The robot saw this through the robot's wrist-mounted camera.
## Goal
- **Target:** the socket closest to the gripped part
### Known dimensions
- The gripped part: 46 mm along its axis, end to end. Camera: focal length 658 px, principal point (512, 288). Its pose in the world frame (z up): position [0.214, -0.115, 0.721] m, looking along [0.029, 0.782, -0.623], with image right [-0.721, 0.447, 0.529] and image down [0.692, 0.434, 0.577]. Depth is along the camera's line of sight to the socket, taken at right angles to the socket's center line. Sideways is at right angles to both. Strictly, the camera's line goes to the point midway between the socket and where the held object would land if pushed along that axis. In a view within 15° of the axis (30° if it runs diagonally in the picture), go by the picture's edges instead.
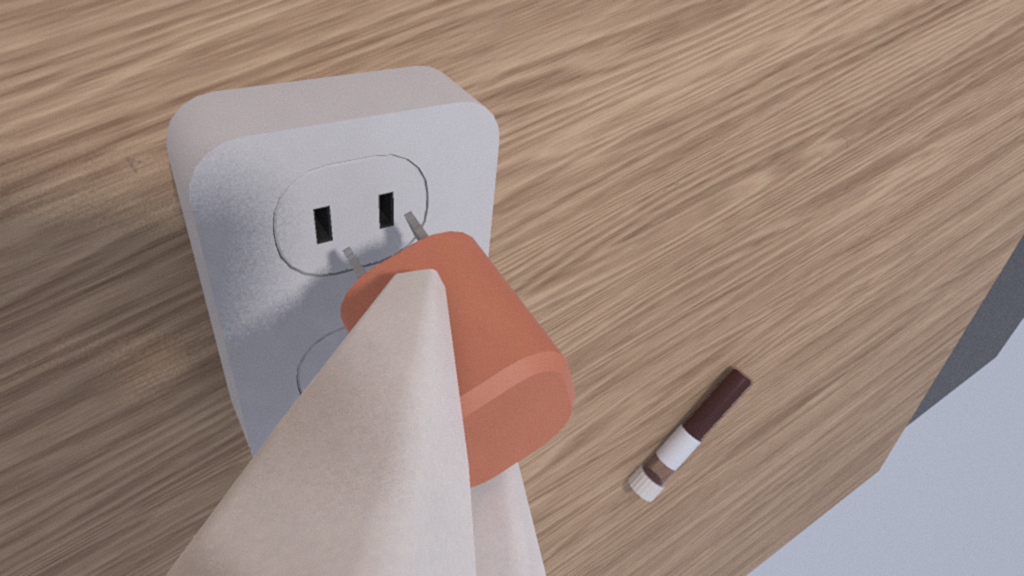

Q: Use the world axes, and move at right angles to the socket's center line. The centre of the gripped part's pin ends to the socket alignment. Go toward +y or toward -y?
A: -y
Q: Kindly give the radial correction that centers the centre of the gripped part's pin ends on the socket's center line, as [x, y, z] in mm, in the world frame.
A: [1.3, -1.0, 0.0]
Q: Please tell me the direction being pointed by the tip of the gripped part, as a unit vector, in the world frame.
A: [-0.08, -0.09, -0.99]
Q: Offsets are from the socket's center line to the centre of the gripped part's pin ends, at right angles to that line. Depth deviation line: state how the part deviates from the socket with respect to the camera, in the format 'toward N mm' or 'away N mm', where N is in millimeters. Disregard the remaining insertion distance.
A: away 0.8 mm
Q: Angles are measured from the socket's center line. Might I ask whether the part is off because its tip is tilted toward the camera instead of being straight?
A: Yes
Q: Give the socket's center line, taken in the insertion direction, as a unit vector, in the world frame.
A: [0.00, 0.00, -1.00]
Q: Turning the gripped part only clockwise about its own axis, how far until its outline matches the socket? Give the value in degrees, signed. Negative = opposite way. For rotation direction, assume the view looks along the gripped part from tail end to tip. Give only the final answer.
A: +23
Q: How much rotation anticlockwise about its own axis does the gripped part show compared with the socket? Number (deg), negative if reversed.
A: +23
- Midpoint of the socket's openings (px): (355, 217)
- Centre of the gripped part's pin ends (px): (382, 239)
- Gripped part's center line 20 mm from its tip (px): (429, 313)
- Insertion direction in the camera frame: [-0.53, -0.58, 0.62]
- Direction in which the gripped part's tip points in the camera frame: [-0.51, -0.66, 0.55]
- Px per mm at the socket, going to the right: 5.3
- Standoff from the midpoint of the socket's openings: 8.6 mm
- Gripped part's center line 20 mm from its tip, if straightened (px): (430, 303)
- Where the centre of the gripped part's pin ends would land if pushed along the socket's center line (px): (363, 215)
